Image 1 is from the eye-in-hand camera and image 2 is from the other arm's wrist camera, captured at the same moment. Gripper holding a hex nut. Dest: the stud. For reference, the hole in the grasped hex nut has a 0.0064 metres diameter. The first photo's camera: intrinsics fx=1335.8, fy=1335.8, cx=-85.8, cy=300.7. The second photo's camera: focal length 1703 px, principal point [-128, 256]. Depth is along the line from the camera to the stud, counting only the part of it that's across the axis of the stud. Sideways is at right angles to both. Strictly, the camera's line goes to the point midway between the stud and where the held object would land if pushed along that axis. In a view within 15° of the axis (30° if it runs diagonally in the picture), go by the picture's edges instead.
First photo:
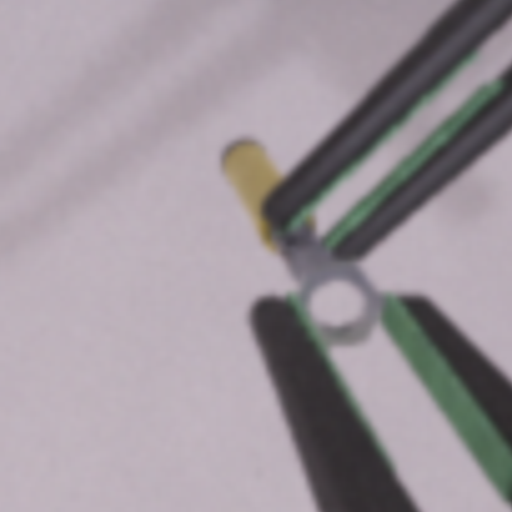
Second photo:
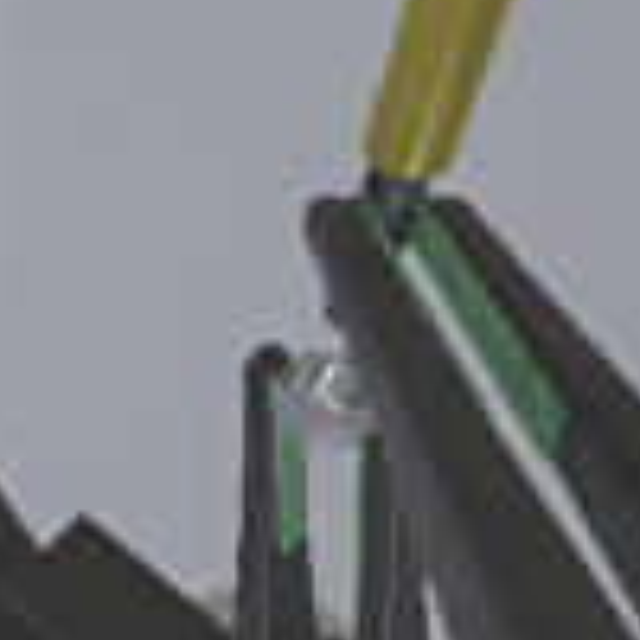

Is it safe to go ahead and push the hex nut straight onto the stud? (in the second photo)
Not yet. Swing the hex nut's tail end 10.4° to the right, pivoting on its leading end. Shift the hex nut 1 mm to the left. Then guide it straight on.
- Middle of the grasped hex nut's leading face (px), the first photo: [336, 300]
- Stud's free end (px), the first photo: [313, 268]
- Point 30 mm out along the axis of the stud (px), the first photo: [356, 334]
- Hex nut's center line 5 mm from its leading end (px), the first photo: [337, 307]
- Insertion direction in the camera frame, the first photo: [0.13, -0.27, 0.95]
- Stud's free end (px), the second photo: [350, 313]
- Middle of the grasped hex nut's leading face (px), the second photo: [337, 387]
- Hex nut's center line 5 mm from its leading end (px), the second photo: [319, 411]
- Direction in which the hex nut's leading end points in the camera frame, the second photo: [0.17, -0.60, -0.78]
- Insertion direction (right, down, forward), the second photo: [0.00, -0.65, -0.76]
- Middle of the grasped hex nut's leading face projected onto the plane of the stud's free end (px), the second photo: [362, 314]
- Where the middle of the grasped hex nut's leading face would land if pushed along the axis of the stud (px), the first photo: [319, 274]
